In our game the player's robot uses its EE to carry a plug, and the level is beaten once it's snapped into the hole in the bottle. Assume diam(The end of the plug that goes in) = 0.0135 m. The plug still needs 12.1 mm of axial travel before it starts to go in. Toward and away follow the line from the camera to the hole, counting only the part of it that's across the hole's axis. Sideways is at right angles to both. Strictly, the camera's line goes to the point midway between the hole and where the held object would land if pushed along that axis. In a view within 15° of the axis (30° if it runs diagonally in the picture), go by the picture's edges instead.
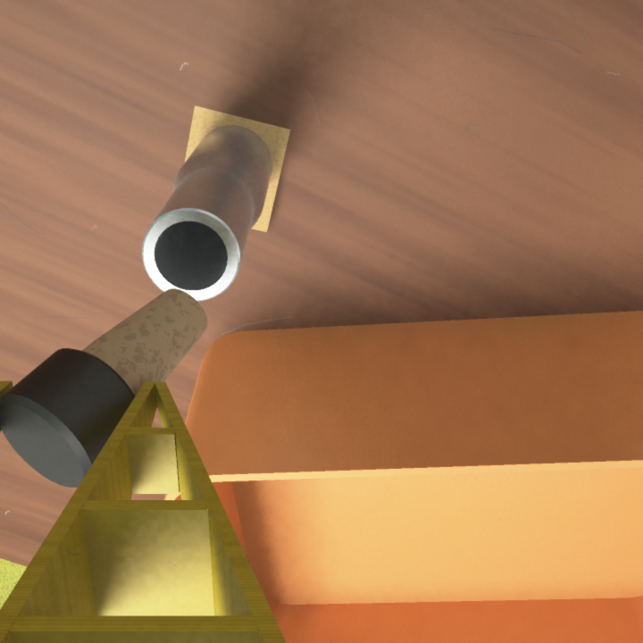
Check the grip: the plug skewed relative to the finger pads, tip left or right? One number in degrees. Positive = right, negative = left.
29

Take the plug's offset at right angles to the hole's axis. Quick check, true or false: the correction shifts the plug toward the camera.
True

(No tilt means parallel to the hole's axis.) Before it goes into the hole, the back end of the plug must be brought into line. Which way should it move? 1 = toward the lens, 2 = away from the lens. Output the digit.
1

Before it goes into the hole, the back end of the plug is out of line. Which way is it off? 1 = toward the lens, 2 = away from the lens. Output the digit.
2

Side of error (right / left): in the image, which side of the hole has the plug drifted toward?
Right

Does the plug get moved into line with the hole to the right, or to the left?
left

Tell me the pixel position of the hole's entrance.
(190,256)

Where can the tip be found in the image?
(184,312)

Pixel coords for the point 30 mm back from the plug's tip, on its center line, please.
(69,418)

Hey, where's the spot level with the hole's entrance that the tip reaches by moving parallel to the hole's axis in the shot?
(194,288)

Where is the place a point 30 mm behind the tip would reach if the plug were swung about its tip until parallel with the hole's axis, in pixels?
(153,389)

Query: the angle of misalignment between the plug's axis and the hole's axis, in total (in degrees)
34 degrees
